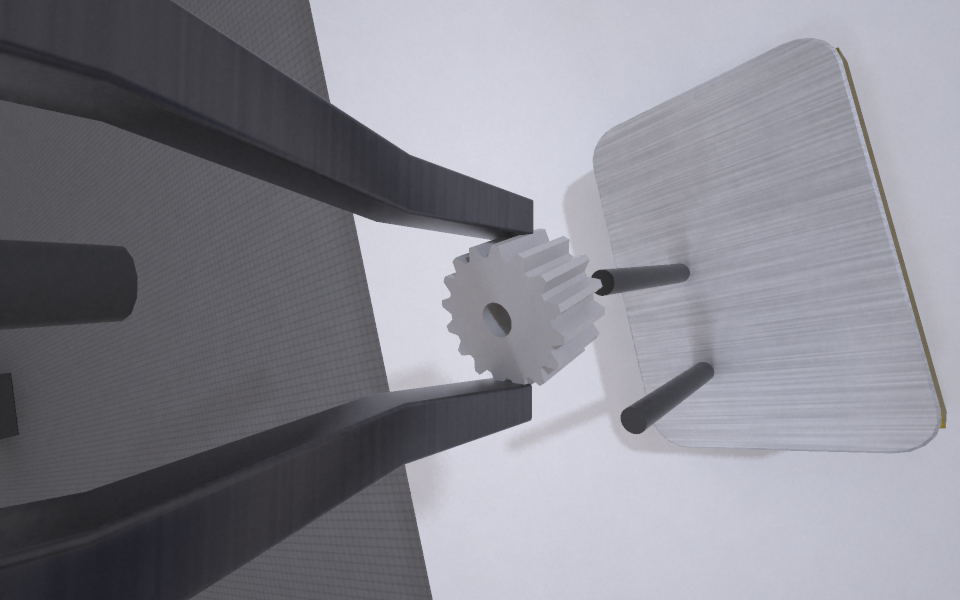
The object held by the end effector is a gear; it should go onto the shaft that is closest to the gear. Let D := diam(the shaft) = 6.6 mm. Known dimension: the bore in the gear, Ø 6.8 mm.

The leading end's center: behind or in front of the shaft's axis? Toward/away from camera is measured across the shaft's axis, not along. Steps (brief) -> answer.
Leading end at [541, 295], shaft at [602, 282]
Gap along the axis ≈ 24.5 mm
Pushed straight on, it lands at [596, 287]
Its miss has a component of 5.8 px away from the viewer
Scale that way ≈ 3.69 px/mm
Offset = 5.8 / 3.69 = 1.6 mm
Final answer: Behind

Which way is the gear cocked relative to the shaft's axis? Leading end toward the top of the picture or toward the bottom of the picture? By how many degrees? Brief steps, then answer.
Leading end at [541, 295]
10 mm back along its center line: [513, 311]
If it were straight, that would be at [512, 299]
The difference has a component of 11.5 px toward the bottom of the picture
At about 5.19 px/mm, that's 11.5 / 5.19 = 2.2 mm
Its rear end leans asin(2.2 / 10) = 13° that way, so its leading end points toward the top of the picture
Final answer: Up, 13 degrees

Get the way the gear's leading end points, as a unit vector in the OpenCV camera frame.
[0.64, -0.30, 0.71]

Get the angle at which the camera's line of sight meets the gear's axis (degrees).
38 degrees

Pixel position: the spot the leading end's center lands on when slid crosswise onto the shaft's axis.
[547, 289]
